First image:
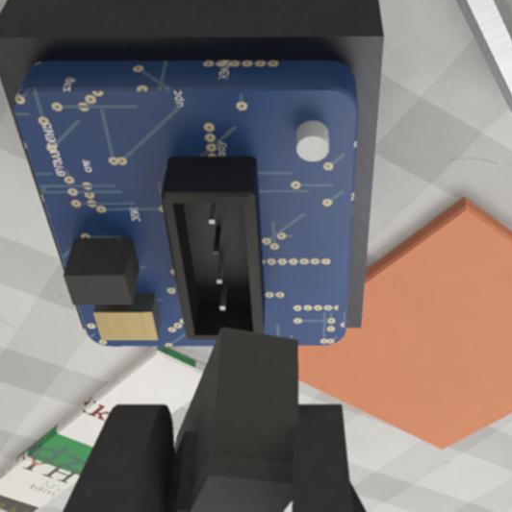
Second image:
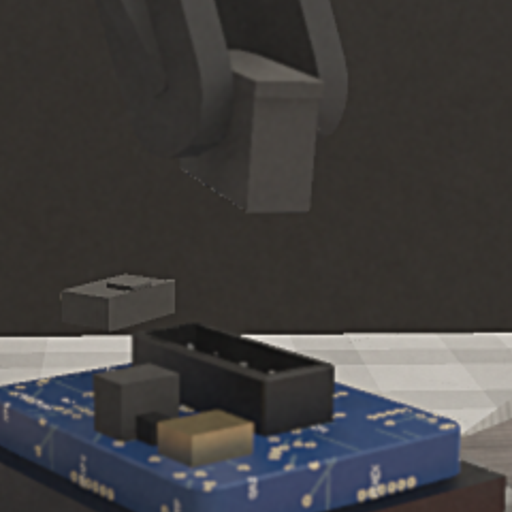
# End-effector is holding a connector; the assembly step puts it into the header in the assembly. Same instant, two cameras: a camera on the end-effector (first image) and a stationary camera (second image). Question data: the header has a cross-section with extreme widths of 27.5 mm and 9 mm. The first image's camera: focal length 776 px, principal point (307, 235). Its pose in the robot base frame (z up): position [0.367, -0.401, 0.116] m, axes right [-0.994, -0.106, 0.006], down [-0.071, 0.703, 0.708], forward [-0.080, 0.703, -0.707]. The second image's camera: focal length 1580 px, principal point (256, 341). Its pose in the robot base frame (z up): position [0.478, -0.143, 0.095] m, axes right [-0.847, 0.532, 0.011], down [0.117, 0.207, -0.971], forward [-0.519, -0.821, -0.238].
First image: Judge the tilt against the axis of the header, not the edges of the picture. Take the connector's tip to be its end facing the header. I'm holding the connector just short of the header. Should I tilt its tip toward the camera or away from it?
Away from the camera.
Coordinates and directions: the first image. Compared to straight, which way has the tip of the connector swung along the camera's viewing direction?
Toward the camera
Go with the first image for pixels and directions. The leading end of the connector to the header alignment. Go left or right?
Left
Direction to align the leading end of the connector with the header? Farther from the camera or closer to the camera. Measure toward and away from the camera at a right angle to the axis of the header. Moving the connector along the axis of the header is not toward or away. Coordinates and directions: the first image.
Farther
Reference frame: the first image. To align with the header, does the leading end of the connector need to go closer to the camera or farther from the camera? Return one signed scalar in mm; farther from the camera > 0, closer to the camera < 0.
2.7
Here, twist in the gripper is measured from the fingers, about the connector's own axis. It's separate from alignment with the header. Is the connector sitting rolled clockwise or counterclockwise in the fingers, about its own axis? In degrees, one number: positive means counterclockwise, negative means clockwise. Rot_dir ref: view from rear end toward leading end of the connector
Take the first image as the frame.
-17
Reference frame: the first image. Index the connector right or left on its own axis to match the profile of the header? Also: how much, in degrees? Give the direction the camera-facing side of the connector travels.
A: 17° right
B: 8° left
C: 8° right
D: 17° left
D
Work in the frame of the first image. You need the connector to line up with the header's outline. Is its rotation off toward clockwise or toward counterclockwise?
It's off toward clockwise.
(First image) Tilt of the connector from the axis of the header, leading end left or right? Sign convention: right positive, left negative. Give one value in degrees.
-1
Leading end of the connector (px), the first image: (231, 391)
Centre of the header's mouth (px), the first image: (216, 275)
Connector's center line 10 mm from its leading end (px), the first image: (226, 471)
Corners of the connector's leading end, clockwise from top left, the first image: (221, 325), (298, 337), (239, 443), (176, 435)
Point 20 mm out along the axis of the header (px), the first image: (204, 397)
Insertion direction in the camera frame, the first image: [-0.01, -0.71, 0.71]
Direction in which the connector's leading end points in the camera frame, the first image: [-0.01, -0.76, 0.64]
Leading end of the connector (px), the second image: (241, 190)
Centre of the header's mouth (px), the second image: (229, 347)
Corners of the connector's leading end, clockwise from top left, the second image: (179, 169), (236, 169), (309, 212), (246, 213)
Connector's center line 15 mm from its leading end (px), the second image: (248, 77)
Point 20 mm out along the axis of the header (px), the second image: (230, 199)
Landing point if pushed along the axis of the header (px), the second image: (239, 340)
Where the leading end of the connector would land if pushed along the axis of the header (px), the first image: (240, 264)
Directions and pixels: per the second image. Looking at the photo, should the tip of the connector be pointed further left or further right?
It should be pointed further right.
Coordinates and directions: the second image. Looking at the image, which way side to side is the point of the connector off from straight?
Left
